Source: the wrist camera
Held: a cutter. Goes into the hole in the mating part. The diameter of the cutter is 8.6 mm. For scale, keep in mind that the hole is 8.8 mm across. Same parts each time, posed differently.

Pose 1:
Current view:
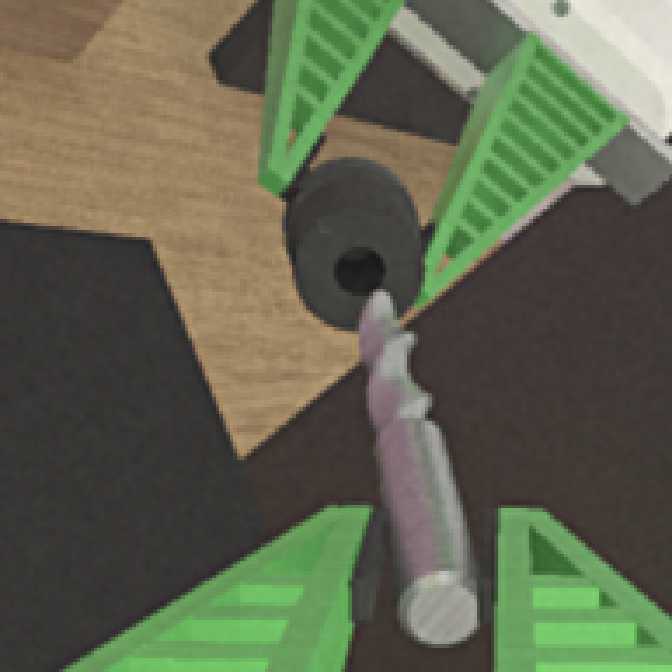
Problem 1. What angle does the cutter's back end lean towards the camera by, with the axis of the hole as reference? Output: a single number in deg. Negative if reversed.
0
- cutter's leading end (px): (382, 316)
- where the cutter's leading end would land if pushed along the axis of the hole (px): (372, 271)

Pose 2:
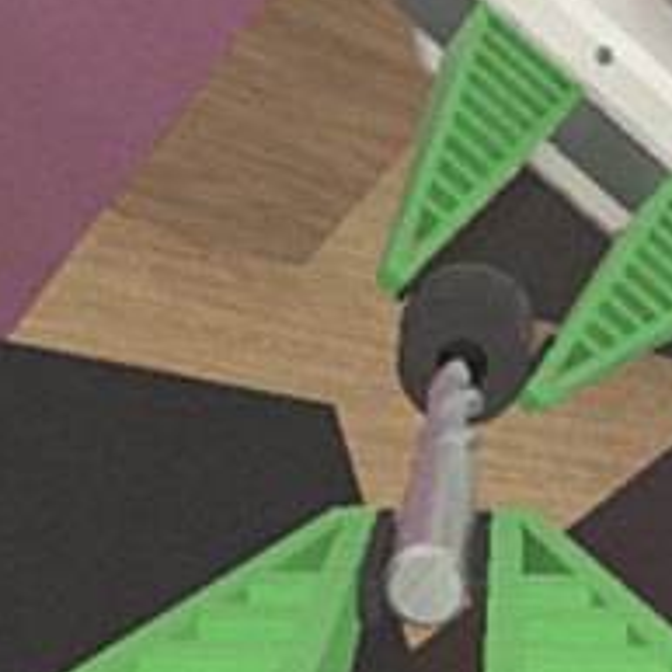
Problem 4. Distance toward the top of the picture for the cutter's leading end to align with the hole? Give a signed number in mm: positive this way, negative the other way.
0.0
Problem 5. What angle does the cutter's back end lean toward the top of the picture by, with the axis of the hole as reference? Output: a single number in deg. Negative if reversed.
0
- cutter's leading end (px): (458, 385)
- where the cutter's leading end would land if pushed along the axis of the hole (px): (462, 363)

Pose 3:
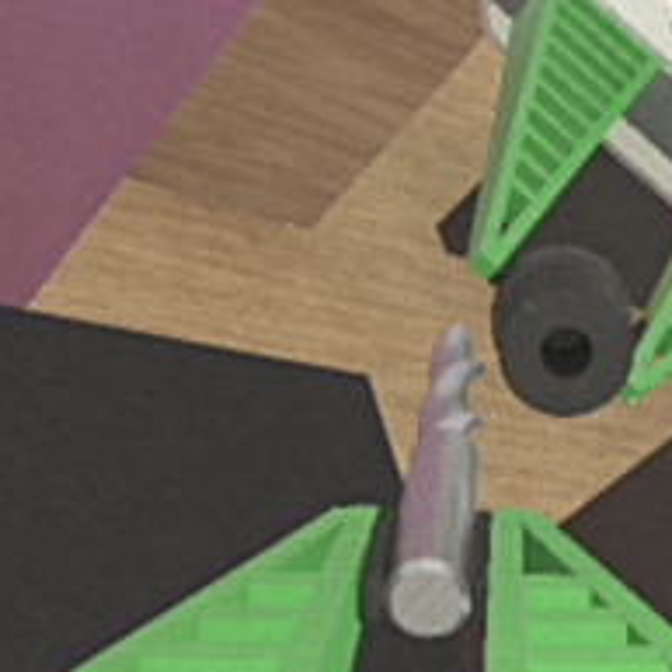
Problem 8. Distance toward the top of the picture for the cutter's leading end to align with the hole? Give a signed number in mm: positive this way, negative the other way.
-2.9
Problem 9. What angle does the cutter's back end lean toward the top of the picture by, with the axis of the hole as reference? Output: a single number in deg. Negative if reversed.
-3
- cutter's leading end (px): (458, 349)
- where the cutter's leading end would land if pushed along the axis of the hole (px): (460, 334)

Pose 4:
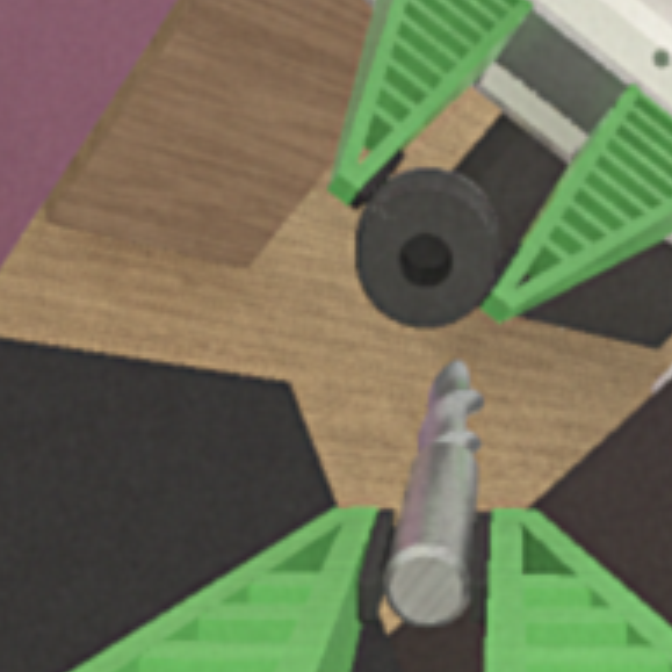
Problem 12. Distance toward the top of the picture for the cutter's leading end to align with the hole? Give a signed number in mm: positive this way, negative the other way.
18.8
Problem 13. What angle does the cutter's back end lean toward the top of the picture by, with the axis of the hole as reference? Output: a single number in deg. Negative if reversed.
0
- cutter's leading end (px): (458, 385)
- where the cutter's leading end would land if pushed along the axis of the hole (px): (458, 374)

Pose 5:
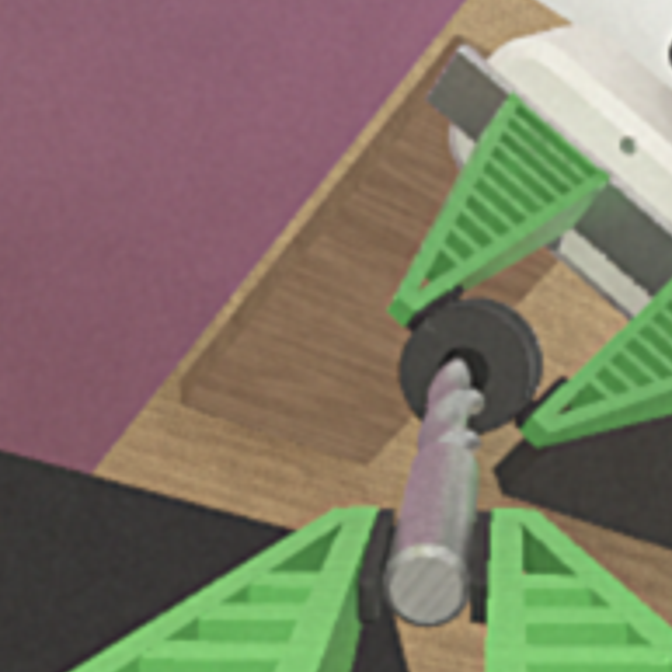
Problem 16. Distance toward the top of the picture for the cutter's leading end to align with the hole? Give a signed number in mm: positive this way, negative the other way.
1.1
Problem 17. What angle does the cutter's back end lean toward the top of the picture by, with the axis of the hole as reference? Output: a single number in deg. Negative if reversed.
-10
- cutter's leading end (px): (458, 385)
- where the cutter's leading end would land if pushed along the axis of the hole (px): (468, 378)

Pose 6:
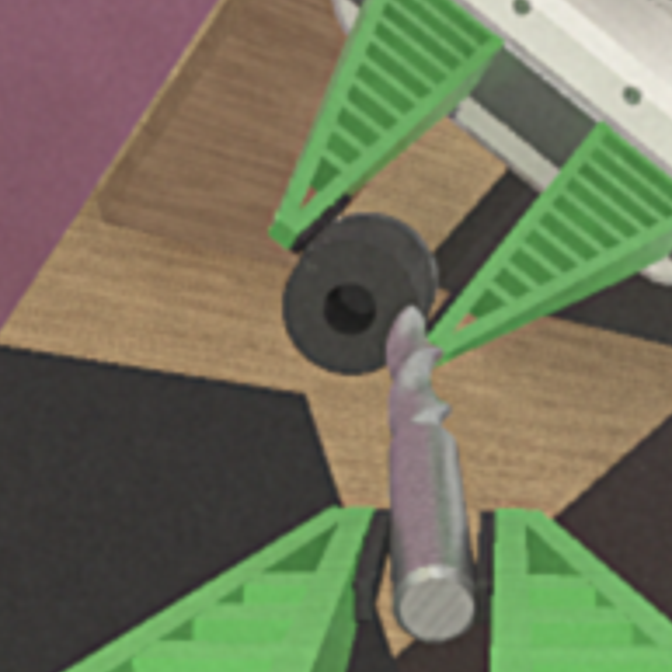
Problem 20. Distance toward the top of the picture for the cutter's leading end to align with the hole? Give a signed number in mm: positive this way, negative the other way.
1.6
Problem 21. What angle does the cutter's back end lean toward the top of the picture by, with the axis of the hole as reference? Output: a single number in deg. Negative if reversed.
-8
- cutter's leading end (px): (413, 332)
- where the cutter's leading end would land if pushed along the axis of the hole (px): (418, 319)

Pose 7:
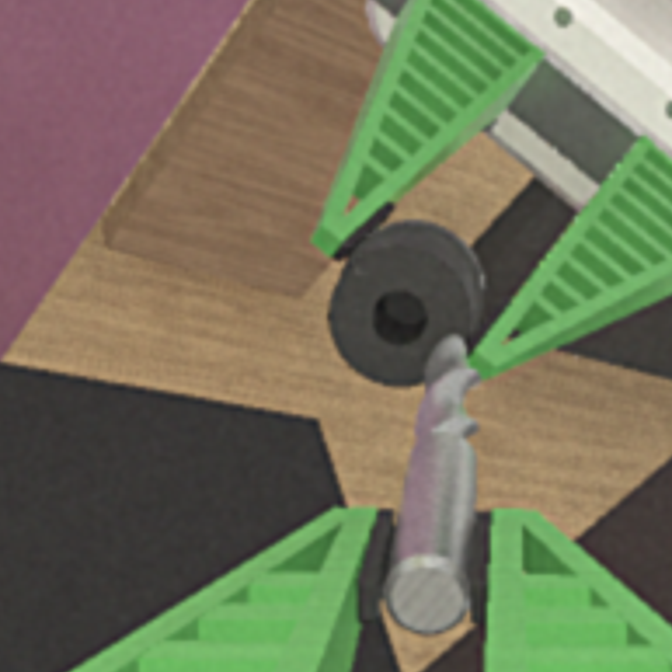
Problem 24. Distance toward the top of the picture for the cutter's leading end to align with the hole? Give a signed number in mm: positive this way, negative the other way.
6.5
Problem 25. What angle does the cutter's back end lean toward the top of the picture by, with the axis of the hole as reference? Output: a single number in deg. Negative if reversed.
-5
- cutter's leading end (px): (455, 359)
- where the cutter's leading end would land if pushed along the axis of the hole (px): (455, 358)

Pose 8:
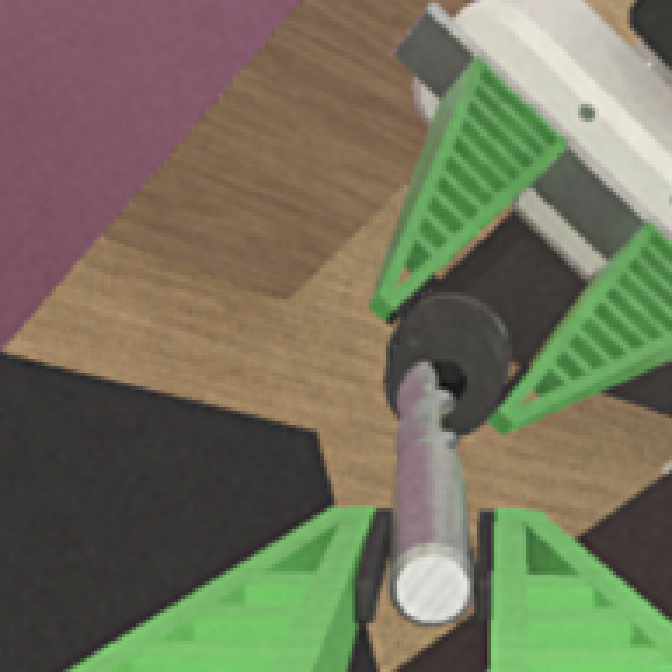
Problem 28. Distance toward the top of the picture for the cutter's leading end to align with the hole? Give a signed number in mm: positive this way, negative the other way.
-7.3
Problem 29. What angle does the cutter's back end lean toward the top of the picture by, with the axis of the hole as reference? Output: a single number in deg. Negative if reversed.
-2
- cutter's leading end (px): (425, 387)
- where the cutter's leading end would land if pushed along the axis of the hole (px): (437, 344)
